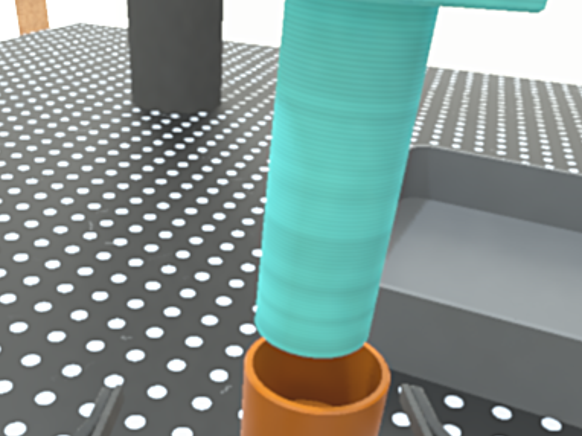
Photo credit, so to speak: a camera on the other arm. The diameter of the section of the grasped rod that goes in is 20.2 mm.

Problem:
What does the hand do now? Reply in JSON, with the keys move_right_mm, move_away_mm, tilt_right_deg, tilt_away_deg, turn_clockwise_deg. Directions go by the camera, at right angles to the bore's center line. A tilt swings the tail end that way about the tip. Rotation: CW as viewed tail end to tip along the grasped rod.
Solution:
{"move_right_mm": 1.9, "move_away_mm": 0.1, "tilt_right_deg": -1, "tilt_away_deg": -1, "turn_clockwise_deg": 0}
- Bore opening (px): (317, 365)
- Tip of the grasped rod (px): (311, 324)
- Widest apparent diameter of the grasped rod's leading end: 114 px
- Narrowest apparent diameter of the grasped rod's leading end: 60 px
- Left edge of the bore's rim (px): (252, 356)
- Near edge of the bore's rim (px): (312, 406)
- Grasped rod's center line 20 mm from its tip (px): (328, 217)
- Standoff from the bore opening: 8.8 mm
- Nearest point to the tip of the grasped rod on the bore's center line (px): (322, 325)
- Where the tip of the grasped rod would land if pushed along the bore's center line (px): (306, 364)
